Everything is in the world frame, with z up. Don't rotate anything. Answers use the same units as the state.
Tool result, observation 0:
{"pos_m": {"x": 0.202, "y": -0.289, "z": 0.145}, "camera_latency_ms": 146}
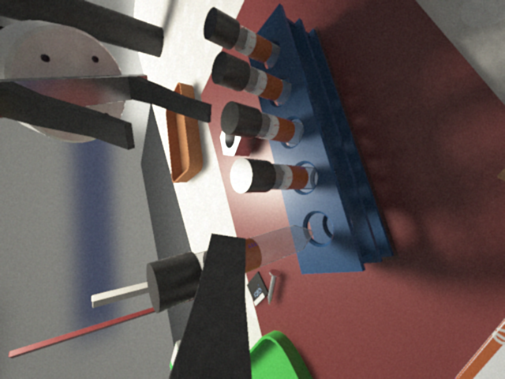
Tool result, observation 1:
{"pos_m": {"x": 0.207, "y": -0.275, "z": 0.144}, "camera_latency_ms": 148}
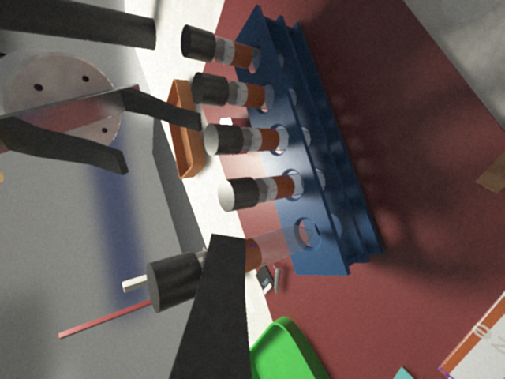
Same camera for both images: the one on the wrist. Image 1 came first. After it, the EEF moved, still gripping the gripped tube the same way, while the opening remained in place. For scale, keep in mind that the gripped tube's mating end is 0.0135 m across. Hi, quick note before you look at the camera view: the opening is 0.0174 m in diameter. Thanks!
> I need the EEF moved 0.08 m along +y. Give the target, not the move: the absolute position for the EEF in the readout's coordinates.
{"x": 0.207, "y": -0.195, "z": 0.144}
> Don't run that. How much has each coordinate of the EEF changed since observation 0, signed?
{"x": 0.005, "y": 0.014, "z": -0.001}
